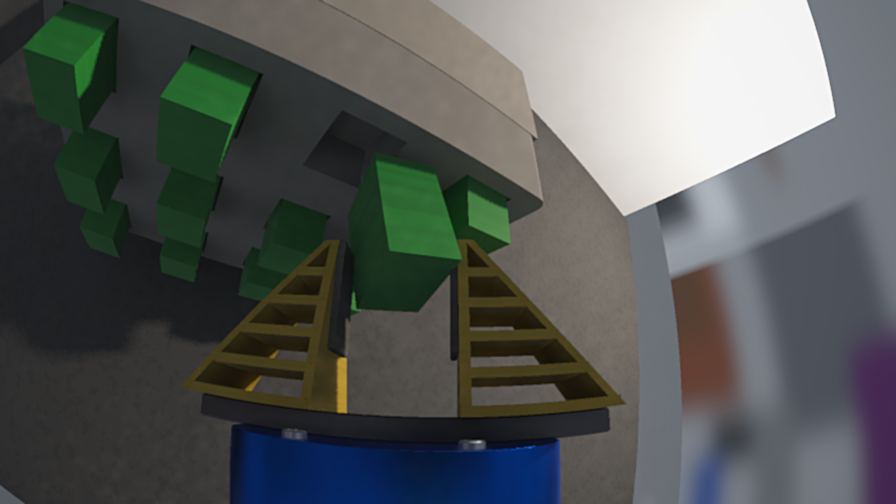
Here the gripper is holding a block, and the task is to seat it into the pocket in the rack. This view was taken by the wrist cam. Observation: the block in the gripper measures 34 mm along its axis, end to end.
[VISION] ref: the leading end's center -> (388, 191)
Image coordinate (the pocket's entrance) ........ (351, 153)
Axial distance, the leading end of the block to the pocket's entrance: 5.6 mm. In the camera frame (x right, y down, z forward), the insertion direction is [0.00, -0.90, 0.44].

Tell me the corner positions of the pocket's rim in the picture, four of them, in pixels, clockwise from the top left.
(342, 109), (407, 142), (359, 188), (302, 165)
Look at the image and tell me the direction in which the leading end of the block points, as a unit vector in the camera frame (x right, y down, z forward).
[-0.23, -0.79, 0.57]
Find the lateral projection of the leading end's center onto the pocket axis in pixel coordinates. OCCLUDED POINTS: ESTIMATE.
(348, 169)
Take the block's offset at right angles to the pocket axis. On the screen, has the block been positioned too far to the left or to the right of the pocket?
It has been positioned too far to the right.
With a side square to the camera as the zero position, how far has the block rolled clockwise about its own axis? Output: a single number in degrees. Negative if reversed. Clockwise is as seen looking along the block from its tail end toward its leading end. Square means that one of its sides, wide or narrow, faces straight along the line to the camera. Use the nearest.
28
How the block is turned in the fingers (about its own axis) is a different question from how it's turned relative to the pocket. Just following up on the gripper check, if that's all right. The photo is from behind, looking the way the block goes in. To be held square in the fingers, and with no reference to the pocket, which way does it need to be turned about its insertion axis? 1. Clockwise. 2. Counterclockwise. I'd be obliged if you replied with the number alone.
2
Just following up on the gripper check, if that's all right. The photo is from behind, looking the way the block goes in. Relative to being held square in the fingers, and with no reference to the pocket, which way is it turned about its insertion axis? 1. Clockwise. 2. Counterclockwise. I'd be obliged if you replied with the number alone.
1
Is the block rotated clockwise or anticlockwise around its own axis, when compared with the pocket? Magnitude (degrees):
Anticlockwise, 11 deg
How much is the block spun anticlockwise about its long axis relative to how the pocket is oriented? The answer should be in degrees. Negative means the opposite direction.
11
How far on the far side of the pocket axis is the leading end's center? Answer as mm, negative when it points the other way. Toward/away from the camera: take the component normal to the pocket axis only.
8
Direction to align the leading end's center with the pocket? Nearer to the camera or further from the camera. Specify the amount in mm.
Nearer, 8 mm
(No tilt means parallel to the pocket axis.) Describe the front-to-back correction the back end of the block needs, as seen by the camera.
Leaning away from the camera
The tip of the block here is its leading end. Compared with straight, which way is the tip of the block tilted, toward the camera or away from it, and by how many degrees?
Away from the camera, 13°
